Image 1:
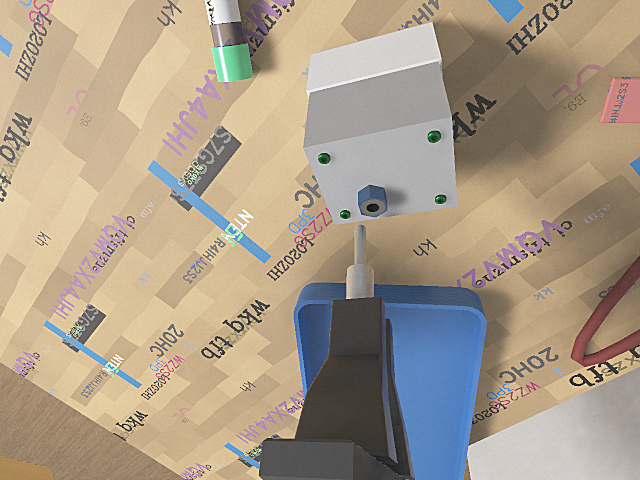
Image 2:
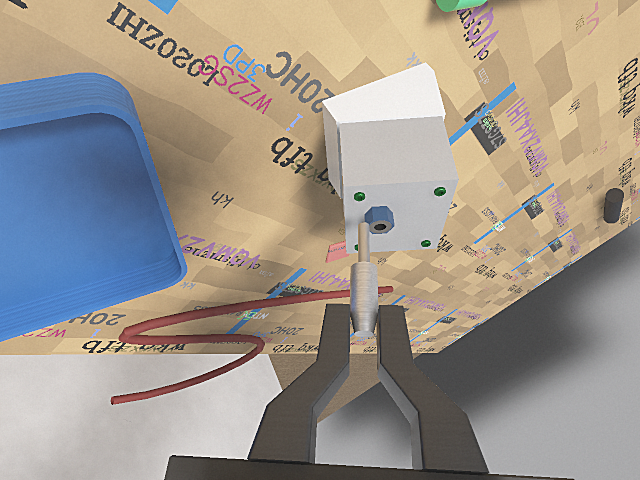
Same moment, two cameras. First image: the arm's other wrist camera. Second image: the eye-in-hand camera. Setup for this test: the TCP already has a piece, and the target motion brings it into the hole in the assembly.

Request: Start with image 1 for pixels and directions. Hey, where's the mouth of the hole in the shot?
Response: (372, 207)

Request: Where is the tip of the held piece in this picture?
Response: (360, 226)

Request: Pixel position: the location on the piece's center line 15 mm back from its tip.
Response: (360, 262)

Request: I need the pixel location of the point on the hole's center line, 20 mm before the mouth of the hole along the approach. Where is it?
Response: (374, 254)

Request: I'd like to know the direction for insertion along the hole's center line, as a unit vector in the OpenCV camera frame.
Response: [0.05, -0.79, 0.62]

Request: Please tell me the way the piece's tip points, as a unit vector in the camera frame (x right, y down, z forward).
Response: [0.06, -0.83, 0.55]

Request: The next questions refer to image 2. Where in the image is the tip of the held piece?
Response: (363, 224)

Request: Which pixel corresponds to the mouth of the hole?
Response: (380, 227)

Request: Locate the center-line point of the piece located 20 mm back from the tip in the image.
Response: (363, 273)

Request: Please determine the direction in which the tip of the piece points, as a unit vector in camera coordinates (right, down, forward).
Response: [0.06, -0.83, 0.55]

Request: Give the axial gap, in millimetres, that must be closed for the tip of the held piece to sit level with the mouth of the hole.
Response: 2 mm

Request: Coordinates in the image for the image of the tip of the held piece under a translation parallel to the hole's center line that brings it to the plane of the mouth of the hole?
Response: (363, 219)

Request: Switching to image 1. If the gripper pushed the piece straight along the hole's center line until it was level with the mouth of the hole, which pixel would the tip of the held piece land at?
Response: (360, 221)

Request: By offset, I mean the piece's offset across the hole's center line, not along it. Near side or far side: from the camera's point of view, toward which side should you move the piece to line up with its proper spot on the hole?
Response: Near side

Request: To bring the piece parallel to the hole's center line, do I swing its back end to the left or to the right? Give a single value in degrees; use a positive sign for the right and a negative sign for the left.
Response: 0.8

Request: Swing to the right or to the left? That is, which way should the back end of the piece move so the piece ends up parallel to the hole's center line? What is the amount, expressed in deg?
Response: 0.8° right

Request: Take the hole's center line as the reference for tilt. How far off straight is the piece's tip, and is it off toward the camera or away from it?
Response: 4.5°, toward the camera

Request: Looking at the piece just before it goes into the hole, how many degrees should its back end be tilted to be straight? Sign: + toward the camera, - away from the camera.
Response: +4.5°

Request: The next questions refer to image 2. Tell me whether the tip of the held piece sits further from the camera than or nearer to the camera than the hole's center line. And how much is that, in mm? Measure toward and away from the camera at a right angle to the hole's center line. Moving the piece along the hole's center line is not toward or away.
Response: 6 mm nearer

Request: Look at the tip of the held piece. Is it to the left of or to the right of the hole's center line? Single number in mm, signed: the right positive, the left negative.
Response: -6
